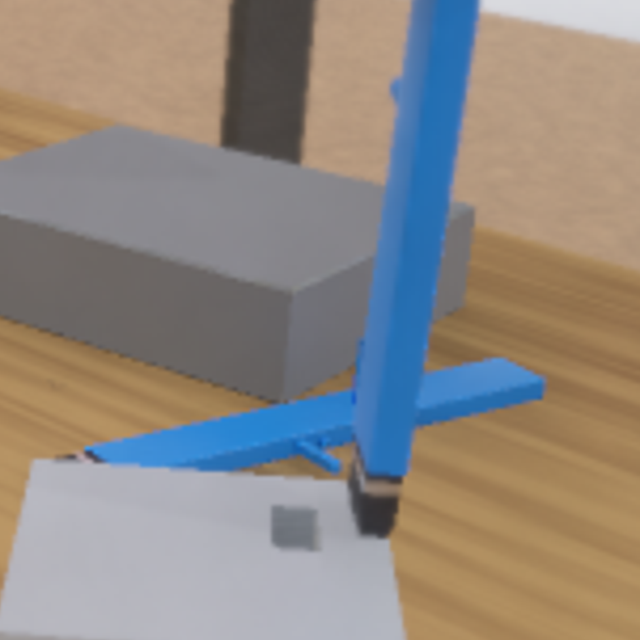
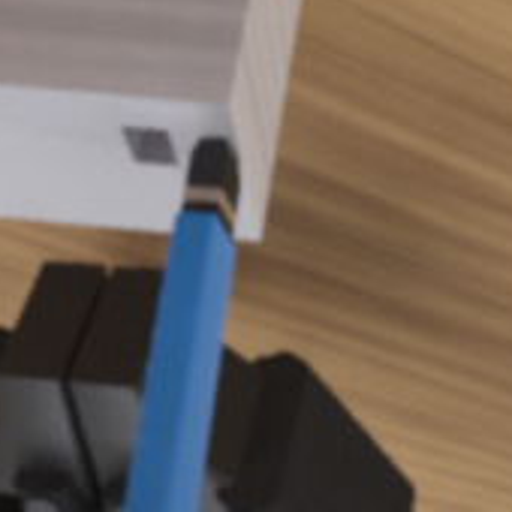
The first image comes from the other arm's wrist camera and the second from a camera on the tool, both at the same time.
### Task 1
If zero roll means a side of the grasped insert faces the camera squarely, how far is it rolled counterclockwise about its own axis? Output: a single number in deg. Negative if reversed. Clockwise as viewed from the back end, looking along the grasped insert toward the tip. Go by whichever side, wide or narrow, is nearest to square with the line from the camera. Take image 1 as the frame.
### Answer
12

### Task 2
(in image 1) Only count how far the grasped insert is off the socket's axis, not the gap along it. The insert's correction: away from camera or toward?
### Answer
Toward the camera.

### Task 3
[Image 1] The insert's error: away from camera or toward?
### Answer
Away from the camera.

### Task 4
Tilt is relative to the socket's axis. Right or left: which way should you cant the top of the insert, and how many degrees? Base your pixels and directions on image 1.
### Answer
Left, 2 degrees
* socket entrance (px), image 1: [295, 527]
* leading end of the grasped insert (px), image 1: [368, 522]
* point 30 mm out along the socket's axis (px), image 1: [327, 200]
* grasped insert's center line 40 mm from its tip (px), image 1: [433, 81]
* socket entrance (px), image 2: [150, 146]
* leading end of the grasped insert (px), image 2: [219, 148]
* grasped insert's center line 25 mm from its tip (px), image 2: [170, 458]
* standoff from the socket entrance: 0.3 mm
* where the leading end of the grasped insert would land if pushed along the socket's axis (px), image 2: [220, 145]
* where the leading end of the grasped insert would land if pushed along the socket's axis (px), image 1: [368, 525]
